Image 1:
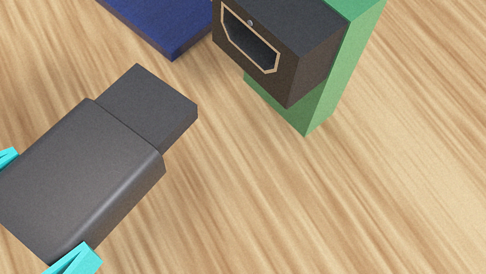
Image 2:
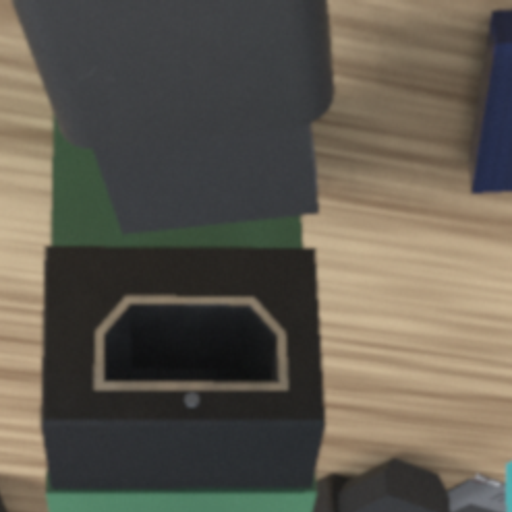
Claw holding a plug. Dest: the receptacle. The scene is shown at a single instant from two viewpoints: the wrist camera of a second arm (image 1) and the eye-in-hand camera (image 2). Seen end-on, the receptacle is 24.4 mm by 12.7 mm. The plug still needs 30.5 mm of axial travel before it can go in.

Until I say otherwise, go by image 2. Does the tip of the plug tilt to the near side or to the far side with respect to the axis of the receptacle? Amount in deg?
far side, 1.0°

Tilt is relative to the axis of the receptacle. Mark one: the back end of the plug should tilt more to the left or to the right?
right

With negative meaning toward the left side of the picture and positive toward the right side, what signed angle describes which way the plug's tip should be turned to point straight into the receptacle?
-10.6°

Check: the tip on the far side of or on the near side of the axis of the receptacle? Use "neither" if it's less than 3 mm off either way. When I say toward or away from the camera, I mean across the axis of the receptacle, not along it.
far side

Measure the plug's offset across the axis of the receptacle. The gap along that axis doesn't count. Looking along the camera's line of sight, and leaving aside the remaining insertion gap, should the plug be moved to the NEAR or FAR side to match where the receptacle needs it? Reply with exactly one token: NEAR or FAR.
NEAR

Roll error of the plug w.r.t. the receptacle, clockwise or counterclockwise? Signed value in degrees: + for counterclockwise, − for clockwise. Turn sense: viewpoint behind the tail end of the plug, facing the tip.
0.0
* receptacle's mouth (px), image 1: (248, 42)
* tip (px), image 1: (168, 94)
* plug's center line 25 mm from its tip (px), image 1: (109, 151)
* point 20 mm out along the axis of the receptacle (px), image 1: (200, 75)
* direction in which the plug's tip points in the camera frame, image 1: [0.60, -0.69, 0.40]
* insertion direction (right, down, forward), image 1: [0.74, -0.58, 0.35]
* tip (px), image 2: (219, 183)
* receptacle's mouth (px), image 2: (190, 342)
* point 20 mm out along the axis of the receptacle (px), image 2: (194, 259)
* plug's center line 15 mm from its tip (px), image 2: (199, 99)
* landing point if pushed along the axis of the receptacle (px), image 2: (210, 320)
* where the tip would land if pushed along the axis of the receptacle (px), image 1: (241, 44)
